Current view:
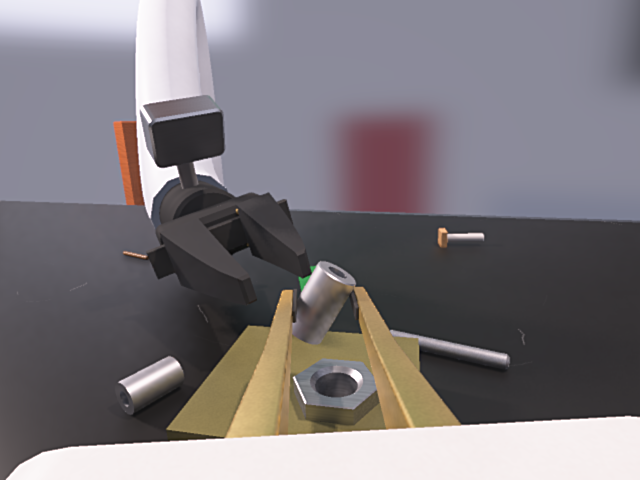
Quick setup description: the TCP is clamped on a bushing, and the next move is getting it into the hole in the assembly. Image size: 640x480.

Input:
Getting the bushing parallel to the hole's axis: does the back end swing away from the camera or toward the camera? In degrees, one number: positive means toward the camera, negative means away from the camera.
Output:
0
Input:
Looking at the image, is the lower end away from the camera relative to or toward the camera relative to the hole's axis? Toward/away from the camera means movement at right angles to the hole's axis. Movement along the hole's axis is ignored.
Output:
away
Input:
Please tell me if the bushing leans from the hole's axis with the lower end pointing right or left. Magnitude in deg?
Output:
left, 30°
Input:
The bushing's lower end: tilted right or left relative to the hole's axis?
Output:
left
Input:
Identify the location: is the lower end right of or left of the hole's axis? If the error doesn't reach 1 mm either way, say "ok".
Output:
left
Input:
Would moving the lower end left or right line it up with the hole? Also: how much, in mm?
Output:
right, 12.5 mm
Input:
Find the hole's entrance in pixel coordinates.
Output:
(336, 380)
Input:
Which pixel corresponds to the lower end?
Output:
(303, 330)
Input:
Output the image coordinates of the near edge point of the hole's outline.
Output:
(337, 394)
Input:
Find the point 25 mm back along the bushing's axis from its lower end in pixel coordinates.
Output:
(333, 279)
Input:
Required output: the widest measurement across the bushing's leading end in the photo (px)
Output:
41 px
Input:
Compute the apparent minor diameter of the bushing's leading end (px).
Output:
18 px
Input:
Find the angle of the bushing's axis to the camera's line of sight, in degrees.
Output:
65°
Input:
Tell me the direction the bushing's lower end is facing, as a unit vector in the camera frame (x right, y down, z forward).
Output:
[-0.48, 0.85, 0.22]
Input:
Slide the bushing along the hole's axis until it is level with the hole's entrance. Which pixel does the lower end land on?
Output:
(305, 371)
